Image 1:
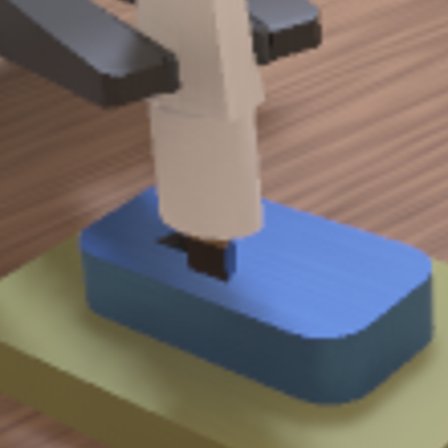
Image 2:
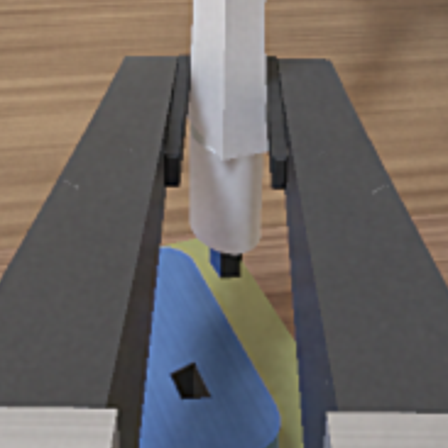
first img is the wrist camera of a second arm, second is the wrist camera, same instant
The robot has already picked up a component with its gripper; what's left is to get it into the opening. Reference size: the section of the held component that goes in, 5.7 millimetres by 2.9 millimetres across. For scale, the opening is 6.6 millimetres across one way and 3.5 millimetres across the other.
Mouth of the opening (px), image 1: (181, 242)
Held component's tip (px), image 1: (215, 271)
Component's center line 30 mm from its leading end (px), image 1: (193, 33)
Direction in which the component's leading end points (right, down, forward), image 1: [0.14, 0.93, 0.34]
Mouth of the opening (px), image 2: (189, 382)
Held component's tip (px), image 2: (223, 268)
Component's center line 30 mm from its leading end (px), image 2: (227, 77)
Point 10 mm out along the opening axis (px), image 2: (188, 321)
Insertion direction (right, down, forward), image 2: [-0.02, 0.90, 0.43]
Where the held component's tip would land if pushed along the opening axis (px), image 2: (223, 298)
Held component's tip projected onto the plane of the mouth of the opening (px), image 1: (219, 310)
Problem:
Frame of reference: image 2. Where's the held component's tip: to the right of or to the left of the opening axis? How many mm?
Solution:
Right, 4.6 mm
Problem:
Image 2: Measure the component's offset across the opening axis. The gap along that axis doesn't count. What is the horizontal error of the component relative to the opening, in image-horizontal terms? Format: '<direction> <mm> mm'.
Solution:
right 4.6 mm
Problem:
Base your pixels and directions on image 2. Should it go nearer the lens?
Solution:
Yes
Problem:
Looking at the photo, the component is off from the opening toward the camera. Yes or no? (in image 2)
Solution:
No
